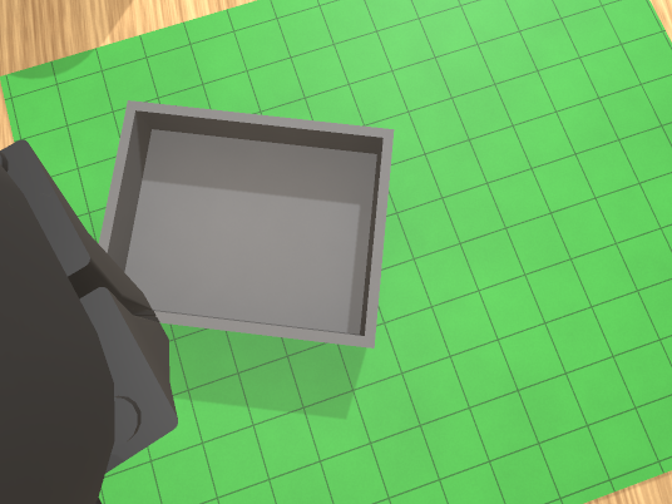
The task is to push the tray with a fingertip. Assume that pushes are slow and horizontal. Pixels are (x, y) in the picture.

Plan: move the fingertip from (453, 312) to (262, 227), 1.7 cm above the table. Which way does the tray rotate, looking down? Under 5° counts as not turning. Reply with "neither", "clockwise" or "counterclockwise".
neither
